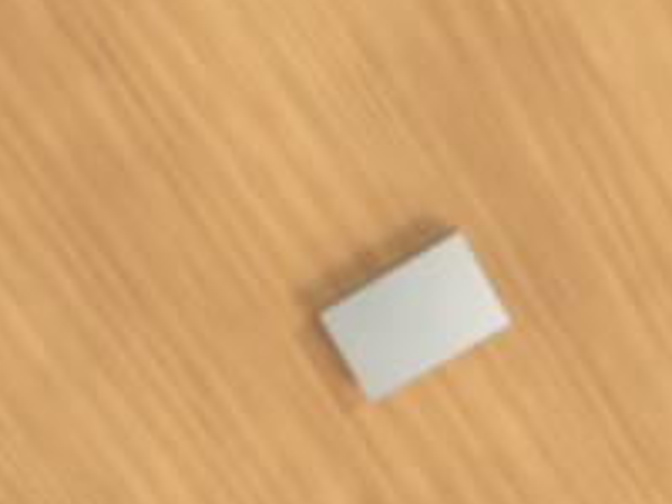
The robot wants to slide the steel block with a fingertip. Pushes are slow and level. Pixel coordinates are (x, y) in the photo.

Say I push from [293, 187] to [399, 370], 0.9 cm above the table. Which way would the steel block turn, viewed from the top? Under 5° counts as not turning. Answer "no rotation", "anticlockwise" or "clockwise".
anticlockwise
